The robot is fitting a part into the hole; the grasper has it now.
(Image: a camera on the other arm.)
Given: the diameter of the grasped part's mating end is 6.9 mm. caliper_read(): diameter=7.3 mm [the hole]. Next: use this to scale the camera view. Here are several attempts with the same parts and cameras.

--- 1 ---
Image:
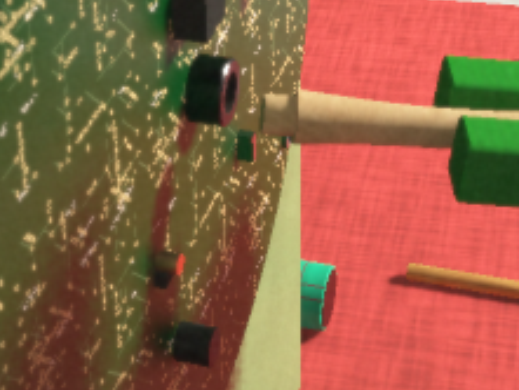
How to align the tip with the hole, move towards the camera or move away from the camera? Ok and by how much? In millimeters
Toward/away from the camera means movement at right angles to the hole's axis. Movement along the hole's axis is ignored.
6 mm away
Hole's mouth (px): (230, 92)

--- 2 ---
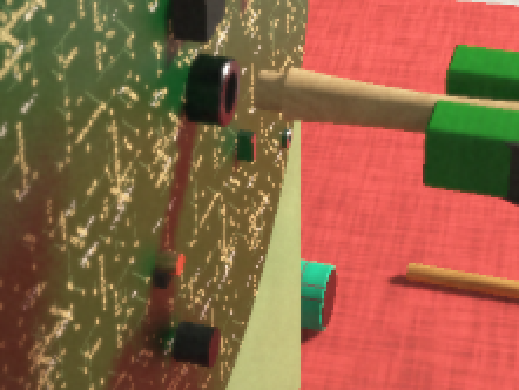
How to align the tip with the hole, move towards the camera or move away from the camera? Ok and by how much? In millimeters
4 mm towards
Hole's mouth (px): (230, 92)

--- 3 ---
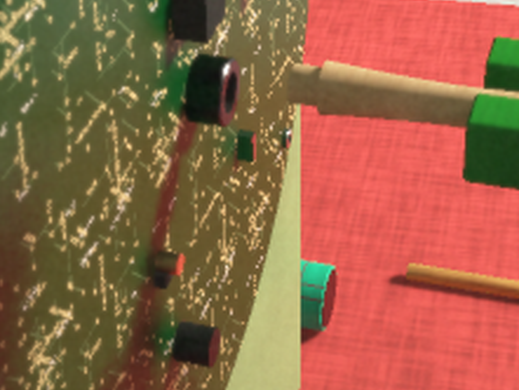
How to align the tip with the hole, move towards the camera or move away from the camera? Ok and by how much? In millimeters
1 mm away
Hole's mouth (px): (230, 92)

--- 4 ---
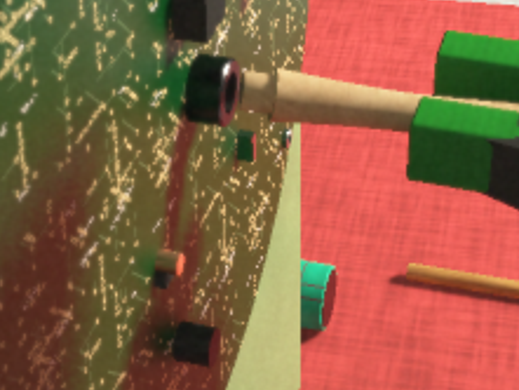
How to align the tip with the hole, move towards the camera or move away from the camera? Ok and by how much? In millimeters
2 mm away
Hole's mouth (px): (230, 92)

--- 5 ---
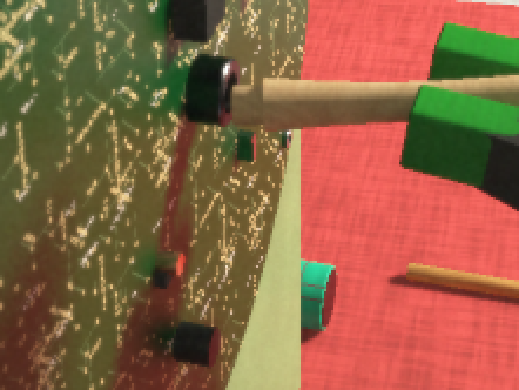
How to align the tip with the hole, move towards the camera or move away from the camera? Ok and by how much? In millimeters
0 mm
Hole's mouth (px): (230, 92)

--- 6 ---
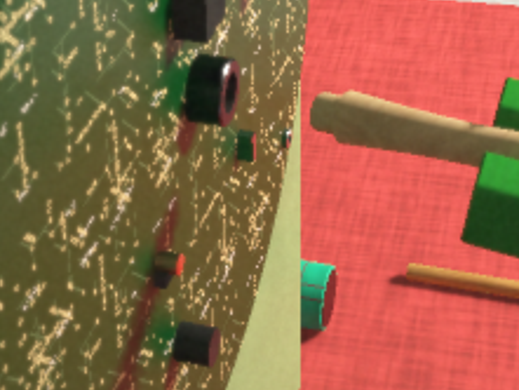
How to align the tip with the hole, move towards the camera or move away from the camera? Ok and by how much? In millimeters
4 mm towards
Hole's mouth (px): (230, 92)

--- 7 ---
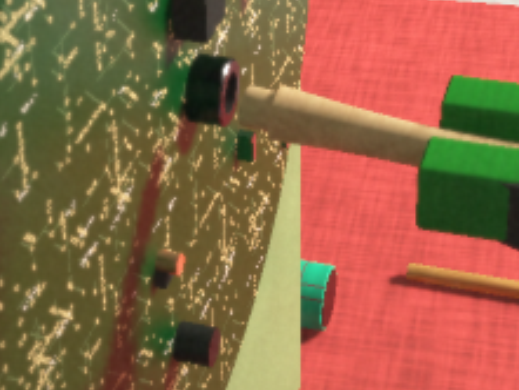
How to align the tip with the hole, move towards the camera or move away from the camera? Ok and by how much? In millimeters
12 mm away
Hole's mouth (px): (230, 92)
